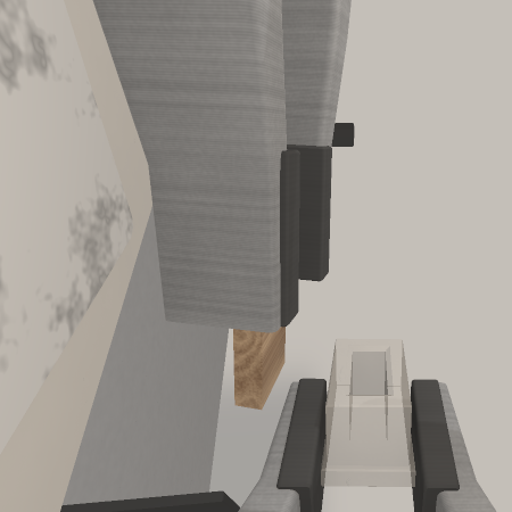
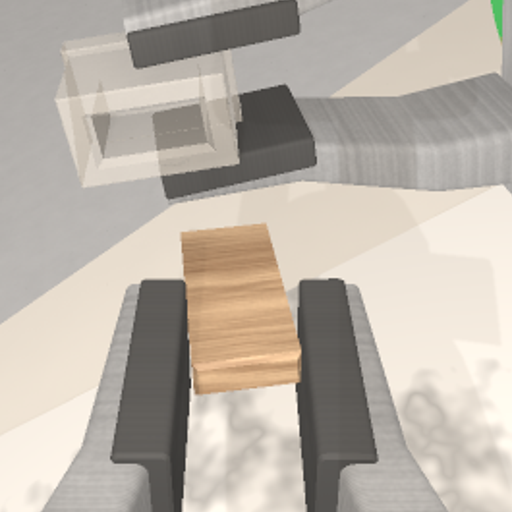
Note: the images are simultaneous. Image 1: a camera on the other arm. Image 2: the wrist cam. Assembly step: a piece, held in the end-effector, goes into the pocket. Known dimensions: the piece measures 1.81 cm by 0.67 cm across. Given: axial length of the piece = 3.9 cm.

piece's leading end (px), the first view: [261, 385]
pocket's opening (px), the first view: [368, 367]
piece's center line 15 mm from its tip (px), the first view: [261, 336]
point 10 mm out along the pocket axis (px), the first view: [369, 336]
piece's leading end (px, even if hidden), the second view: [223, 238]
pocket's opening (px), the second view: [149, 133]
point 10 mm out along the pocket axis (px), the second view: [146, 163]
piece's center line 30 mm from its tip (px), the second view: [241, 339]
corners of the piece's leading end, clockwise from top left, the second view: [184, 232], [261, 224], [262, 244], [186, 252]
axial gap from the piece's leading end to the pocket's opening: 1.3 mm
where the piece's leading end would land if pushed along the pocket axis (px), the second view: [223, 234]
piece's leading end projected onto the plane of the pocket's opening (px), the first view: [261, 389]
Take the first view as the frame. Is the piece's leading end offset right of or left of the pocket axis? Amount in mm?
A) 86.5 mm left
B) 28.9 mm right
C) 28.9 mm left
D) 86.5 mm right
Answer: C
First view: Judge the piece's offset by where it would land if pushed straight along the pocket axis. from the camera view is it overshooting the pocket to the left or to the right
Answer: to the left
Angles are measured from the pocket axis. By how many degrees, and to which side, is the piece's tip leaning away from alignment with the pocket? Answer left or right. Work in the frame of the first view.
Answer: 4 degrees, left
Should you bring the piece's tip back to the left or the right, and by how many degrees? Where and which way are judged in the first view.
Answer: The right, 4°
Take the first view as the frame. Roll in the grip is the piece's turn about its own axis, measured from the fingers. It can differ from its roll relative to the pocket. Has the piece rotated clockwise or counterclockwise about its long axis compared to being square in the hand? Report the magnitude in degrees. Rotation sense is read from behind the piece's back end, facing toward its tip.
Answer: counterclockwise, 2°
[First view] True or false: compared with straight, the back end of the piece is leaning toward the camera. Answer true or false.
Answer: true
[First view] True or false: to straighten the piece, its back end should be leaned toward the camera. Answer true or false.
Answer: false
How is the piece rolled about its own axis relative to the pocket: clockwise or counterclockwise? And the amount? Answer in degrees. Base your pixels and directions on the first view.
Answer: clockwise, 6°
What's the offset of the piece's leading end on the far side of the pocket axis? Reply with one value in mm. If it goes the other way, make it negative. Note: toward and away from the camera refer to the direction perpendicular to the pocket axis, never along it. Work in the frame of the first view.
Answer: -6.4
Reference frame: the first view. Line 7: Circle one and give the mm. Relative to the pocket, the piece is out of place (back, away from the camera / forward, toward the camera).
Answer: Forward, toward the camera, 6.4 mm
